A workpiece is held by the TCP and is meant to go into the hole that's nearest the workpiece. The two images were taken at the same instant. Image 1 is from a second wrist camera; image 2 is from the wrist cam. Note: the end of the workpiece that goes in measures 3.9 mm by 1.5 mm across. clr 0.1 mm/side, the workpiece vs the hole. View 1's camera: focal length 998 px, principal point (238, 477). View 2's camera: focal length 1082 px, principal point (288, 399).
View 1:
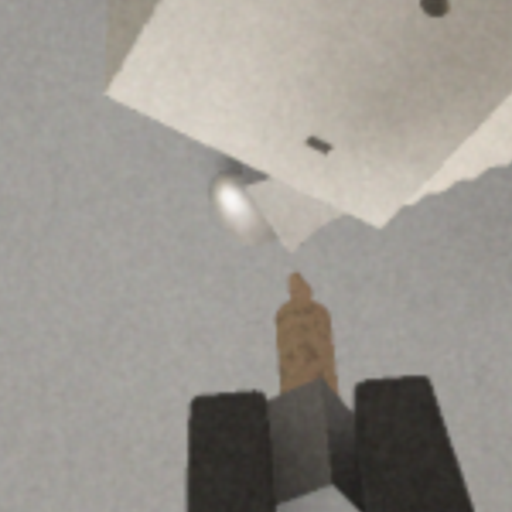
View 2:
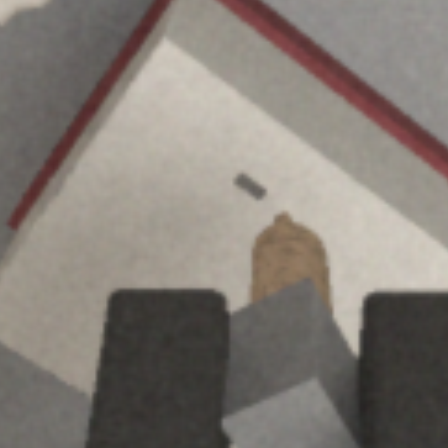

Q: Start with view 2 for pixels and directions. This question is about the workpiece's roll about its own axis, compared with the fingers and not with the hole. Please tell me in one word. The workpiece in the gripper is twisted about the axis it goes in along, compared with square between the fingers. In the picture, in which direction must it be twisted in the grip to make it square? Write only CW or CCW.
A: CW
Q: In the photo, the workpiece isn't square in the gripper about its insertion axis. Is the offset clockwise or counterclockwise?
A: Counterclockwise
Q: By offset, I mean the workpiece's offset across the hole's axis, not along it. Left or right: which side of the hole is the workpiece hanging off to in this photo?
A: right
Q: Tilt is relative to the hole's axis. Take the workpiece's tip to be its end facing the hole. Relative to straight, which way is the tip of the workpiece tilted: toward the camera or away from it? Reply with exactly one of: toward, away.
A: toward
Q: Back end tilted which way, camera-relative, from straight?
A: Away from the camera.
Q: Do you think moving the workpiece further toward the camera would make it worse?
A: Yes
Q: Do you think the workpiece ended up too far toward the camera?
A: Yes
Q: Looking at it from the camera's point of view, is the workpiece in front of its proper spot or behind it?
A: front
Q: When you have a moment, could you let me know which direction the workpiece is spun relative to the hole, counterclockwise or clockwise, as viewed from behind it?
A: Clockwise
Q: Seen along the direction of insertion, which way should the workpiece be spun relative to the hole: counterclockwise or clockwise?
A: It should be spun counterclockwise.
